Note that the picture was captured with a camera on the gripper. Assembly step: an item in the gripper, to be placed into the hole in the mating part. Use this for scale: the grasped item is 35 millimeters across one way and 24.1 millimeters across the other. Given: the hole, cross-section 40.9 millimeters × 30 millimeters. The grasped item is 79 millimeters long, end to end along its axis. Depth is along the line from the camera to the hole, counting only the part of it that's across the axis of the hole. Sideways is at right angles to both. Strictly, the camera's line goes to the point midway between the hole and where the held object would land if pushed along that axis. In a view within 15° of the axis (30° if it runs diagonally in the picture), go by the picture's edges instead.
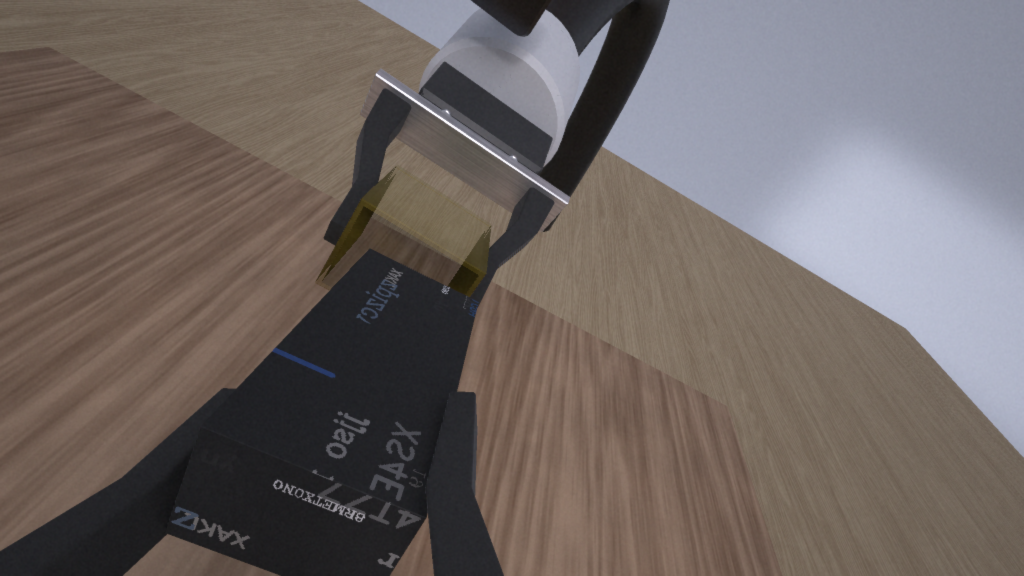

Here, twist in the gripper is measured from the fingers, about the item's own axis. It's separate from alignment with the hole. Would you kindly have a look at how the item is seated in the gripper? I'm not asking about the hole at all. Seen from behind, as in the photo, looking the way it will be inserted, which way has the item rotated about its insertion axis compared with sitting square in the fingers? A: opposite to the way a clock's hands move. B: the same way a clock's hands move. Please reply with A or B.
B
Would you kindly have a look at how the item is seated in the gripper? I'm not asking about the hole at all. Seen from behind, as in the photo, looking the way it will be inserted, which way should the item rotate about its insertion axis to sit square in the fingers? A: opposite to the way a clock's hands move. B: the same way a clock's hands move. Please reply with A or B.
A
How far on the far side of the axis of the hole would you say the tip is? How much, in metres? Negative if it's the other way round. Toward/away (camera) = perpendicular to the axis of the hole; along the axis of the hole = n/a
+0.0015
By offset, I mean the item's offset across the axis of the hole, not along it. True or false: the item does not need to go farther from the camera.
True
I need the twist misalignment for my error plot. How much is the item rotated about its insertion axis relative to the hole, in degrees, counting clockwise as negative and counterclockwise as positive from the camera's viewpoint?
5.9°
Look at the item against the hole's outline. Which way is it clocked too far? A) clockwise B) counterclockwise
B
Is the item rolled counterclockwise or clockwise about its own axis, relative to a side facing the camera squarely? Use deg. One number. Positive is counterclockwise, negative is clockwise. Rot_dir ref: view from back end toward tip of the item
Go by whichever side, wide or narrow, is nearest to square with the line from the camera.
+1.5
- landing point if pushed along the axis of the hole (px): x=416, y=289
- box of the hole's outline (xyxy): [321, 206, 479, 342]
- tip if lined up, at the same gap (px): x=391, y=295
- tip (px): x=409, y=307
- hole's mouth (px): x=400, y=278
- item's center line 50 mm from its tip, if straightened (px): x=365, y=415
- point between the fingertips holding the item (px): x=350, y=410
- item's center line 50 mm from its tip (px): x=354, y=410
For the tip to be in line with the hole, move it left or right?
left
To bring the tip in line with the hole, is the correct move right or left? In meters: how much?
left, 0.0062 m
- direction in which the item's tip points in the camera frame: [0.03, -0.39, 0.92]
